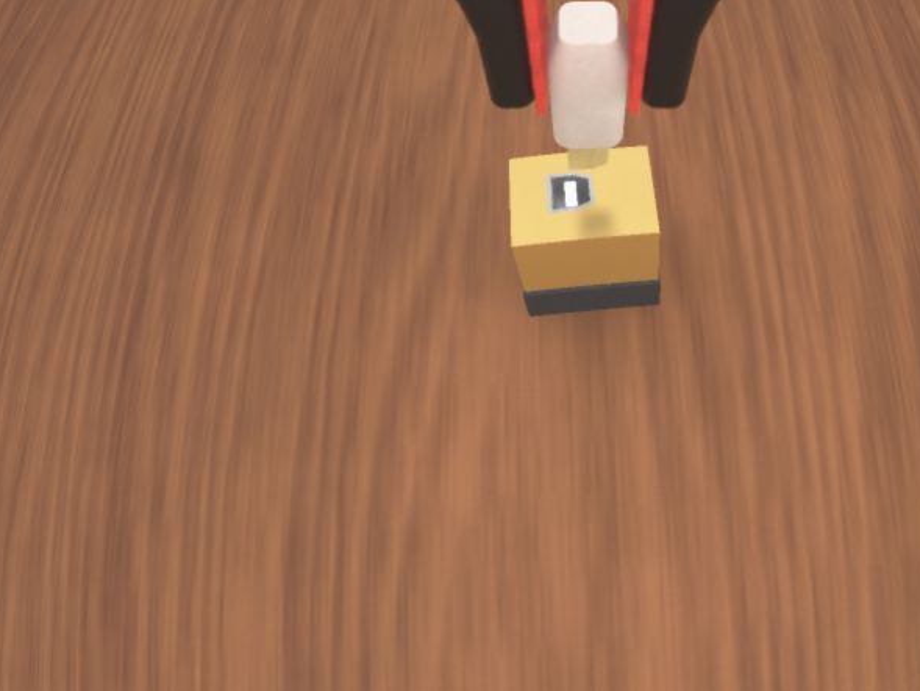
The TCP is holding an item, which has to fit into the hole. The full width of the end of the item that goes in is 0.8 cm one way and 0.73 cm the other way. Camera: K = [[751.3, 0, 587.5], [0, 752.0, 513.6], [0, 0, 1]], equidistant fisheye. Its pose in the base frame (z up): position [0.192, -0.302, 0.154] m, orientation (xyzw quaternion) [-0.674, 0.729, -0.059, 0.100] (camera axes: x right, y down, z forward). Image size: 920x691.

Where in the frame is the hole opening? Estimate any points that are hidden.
[570, 191]
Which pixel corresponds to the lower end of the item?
[587, 151]
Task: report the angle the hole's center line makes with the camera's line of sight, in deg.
38
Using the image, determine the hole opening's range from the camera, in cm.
15.6 cm
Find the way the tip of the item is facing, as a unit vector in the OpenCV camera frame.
[0.00, 0.00, 1.00]
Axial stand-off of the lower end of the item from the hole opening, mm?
11.8 mm
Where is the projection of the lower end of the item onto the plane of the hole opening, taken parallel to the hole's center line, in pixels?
[591, 188]
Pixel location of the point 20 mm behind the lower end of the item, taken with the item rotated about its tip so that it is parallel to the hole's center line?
[579, 78]
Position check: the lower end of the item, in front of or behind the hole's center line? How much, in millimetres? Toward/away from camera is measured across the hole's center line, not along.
0.2 mm behind
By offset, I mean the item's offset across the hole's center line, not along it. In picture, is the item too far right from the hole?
Yes
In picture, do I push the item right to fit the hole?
No
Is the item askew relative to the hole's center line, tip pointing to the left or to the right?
left
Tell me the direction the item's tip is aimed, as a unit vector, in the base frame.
[0.23, 0.05, -0.97]
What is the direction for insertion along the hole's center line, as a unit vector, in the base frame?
[0.00, 0.00, -1.00]
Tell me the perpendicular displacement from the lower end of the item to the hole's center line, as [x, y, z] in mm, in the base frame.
[-0.4, 4.4, 0.0]
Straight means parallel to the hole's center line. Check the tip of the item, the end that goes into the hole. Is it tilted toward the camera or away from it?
Away from it
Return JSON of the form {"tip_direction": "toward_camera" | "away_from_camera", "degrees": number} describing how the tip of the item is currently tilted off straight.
{"tip_direction": "away_from_camera", "degrees": 13}
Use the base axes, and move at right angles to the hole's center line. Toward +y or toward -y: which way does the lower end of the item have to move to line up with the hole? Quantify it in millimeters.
4.4 mm +y
